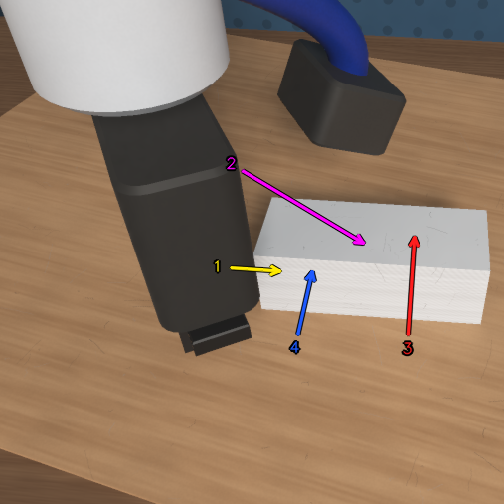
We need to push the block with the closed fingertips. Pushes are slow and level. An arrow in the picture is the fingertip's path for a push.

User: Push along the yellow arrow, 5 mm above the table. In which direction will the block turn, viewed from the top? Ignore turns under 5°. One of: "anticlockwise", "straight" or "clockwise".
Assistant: straight
